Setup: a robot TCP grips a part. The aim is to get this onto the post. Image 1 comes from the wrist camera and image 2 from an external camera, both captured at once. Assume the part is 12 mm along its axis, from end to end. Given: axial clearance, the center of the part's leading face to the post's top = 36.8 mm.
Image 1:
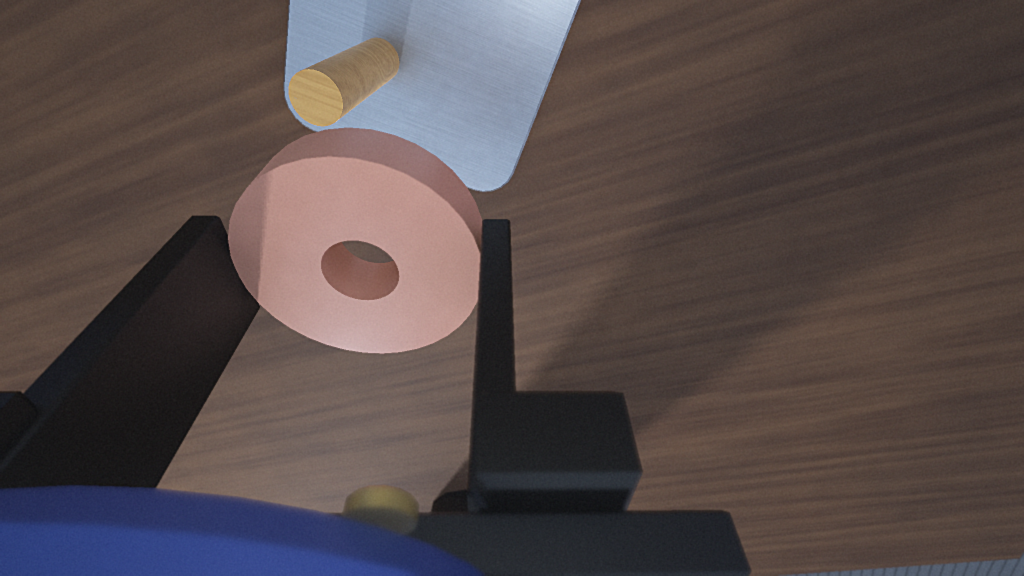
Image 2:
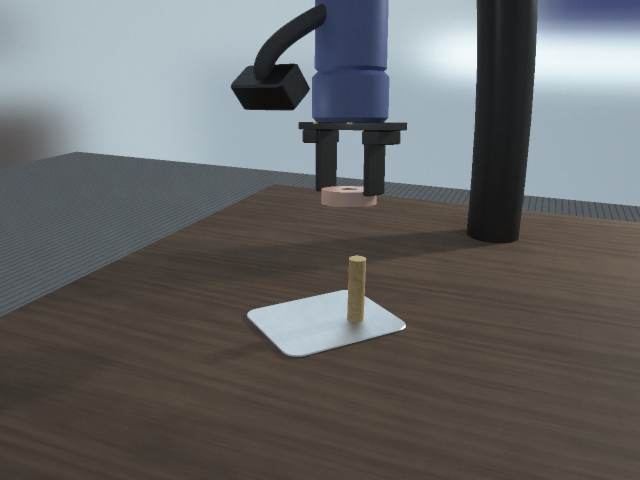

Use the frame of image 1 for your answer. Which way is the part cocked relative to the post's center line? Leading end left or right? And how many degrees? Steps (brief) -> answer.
Leading end at (373, 235)
10 mm back along its center line: (362, 266)
If it were straight, that would be at (356, 262)
The difference has a component of 4.7 px right
At about 5.32 px/mm, that's 4.7 / 5.32 = 0.9 mm
Its tail end leans asin(0.9 / 10) = 5° that way, so its leading end points left
Answer: Left, 5°
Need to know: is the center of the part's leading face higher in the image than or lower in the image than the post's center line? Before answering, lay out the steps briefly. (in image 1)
Leading end at (373, 235), post at (315, 98)
Gap along the axis ≈ 36.8 mm
Pushed straight on, it lands at (417, 167)
Its miss has a component of 67.8 px down in the image
Scale that way ≈ 3.98 px/mm
Offset = 67.8 / 3.98 = 17.0 mm
Answer: Lower
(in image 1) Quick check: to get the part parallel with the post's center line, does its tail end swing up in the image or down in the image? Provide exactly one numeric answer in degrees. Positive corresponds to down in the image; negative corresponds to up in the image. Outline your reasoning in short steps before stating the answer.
Leading end at (373, 235)
10 mm back along its center line: (362, 266)
If it were straight, that would be at (356, 262)
The difference has a component of 4.0 px down in the image
At about 4.68 px/mm, that's 4.0 / 4.68 = 0.9 mm
Its tail end leans asin(0.9 / 10) = 5° that way, so its leading end points up in the image
Answer: -5
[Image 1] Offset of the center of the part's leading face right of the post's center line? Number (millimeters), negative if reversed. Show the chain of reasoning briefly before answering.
Leading end at (373, 235), post at (315, 98)
Gap along the axis ≈ 36.8 mm
Pushed straight on, it lands at (417, 167)
Its miss has a component of 89.0 px right
Scale that way ≈ 3.82 px/mm
Offset = 89.0 / 3.82 = 23.3 mm
Answer: 23.3
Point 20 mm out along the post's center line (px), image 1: (276, 122)
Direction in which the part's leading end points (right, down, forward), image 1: [-0.02, -0.65, 0.76]
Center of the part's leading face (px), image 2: (348, 203)
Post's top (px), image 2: (357, 258)
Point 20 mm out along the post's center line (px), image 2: (358, 234)
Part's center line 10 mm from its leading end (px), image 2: (348, 191)
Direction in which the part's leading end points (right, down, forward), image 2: [0.00, 0.98, 0.20]
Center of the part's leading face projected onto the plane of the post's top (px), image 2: (347, 246)
